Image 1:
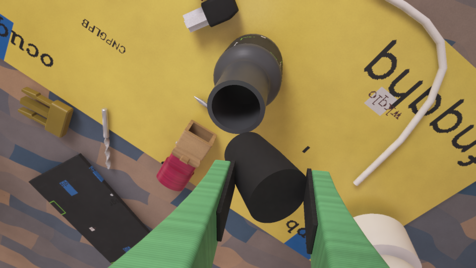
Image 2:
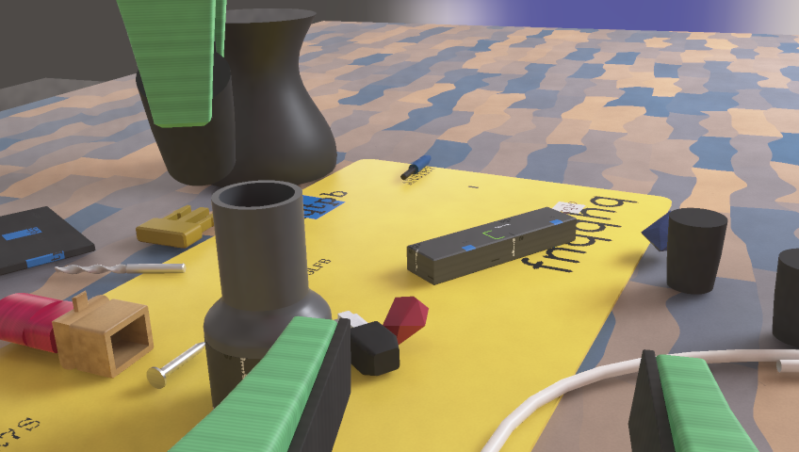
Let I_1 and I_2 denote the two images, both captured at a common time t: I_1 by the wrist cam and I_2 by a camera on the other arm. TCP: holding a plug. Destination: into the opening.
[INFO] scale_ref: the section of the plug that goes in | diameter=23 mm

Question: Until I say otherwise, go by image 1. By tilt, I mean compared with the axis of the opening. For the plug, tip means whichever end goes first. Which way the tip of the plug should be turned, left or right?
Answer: It should be turned to the right.
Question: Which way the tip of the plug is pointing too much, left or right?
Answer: It points too much to the left.
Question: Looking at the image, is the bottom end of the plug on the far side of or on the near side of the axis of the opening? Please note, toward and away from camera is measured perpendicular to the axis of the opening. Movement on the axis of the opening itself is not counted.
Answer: far side
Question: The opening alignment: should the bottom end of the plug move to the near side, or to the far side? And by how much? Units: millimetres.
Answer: 12.9 mm to the near side
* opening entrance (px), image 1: [235, 108]
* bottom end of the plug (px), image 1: [245, 151]
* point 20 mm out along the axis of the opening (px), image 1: [228, 127]
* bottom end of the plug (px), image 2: [201, 160]
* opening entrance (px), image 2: [257, 194]
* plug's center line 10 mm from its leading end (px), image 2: [196, 136]
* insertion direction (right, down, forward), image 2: [0.02, 0.93, 0.37]
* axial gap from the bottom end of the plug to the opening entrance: 13.7 mm
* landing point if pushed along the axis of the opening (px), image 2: [206, 204]
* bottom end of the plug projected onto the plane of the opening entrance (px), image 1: [248, 136]
